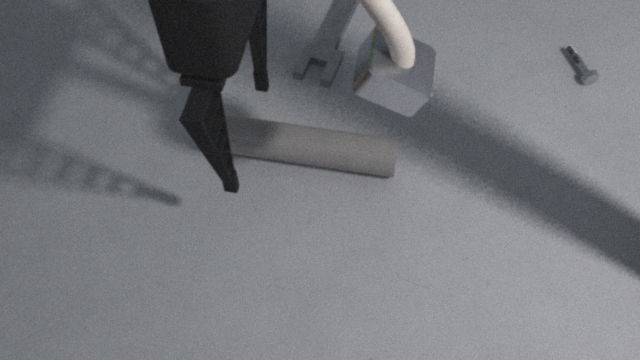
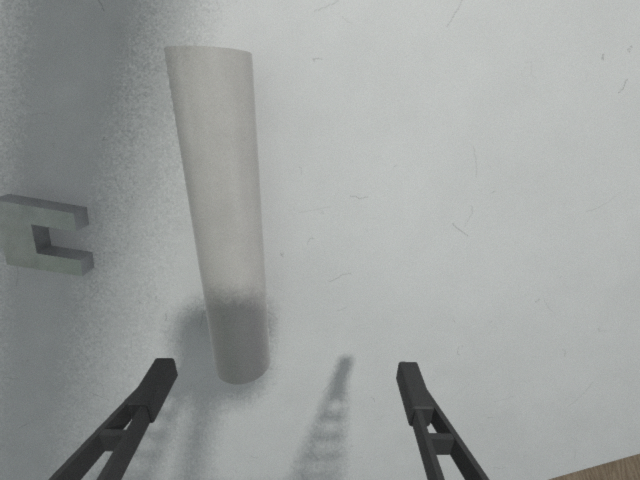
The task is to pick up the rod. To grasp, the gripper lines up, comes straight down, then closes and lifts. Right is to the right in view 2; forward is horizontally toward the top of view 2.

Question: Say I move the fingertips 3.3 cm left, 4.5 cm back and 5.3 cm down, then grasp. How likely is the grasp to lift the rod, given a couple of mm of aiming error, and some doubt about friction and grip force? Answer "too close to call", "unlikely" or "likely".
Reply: too close to call
